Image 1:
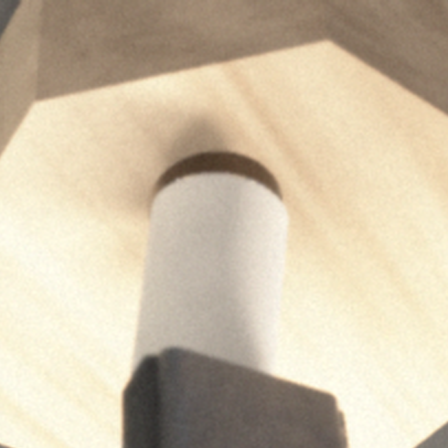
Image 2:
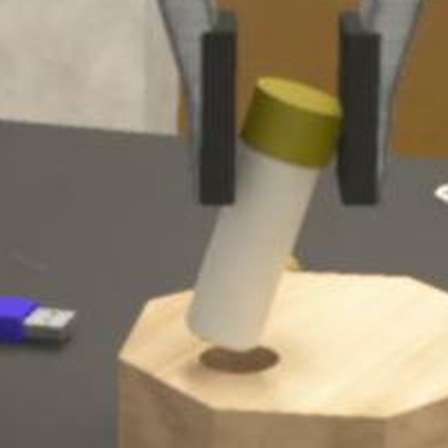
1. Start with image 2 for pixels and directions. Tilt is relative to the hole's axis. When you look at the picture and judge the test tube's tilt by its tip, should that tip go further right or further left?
The tip should go further right.
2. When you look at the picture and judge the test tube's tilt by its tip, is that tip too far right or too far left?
The tip is too far left.
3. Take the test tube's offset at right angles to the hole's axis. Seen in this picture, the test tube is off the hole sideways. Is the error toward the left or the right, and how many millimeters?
Toward the left, 4.5 mm
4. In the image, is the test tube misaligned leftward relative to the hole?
Yes
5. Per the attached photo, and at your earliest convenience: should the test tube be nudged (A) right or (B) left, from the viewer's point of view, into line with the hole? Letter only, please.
A
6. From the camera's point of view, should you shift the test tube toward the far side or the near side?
The far side
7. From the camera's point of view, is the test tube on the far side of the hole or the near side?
The near side
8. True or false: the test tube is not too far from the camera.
True
